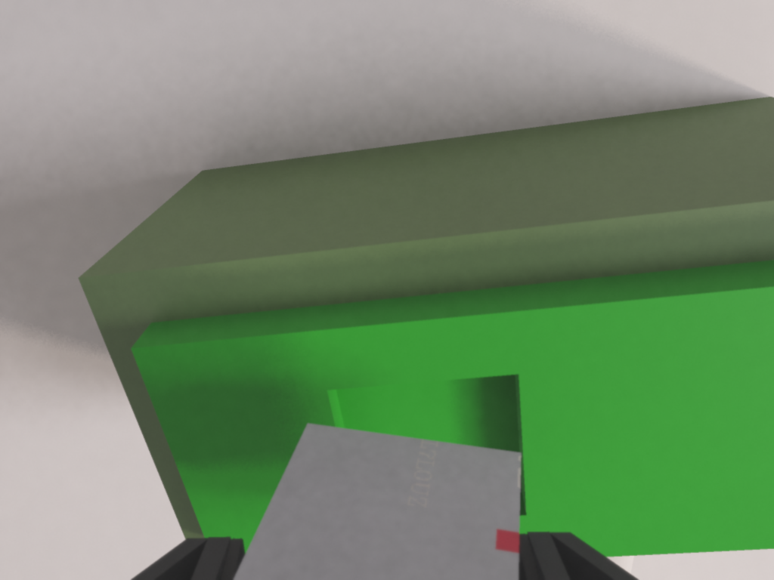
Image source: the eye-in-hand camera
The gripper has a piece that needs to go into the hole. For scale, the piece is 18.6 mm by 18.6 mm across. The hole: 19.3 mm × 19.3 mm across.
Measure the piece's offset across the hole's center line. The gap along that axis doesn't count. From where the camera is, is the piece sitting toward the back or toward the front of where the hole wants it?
front

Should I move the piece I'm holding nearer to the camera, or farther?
I should move it farther.

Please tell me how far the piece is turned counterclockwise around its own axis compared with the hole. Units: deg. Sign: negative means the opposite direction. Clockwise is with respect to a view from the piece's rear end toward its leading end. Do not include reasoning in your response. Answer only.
-7.9

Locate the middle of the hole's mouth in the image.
x=431, y=455

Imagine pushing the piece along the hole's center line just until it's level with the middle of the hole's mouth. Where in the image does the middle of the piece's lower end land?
x=411, y=446

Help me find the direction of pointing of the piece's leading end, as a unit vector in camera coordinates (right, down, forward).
[0.21, -0.48, 0.85]

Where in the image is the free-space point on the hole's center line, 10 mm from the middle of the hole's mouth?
x=432, y=530

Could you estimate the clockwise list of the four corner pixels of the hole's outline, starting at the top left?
x=327, y=390, x=518, y=374, x=526, y=515, x=357, y=525

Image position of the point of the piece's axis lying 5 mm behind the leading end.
x=399, y=558

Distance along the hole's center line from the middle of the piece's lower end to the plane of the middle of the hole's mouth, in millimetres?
9.1 mm

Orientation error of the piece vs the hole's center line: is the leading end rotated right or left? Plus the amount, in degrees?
8.6° right

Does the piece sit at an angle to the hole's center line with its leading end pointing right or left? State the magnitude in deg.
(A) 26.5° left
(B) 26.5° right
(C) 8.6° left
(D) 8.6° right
D

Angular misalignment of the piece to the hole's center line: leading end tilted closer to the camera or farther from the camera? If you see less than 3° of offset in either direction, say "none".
none

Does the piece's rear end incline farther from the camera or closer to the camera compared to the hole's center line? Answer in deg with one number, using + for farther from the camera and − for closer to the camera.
1.7

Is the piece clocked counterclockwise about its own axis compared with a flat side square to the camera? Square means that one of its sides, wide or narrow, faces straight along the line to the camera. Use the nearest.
Yes

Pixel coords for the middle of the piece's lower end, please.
x=409, y=512
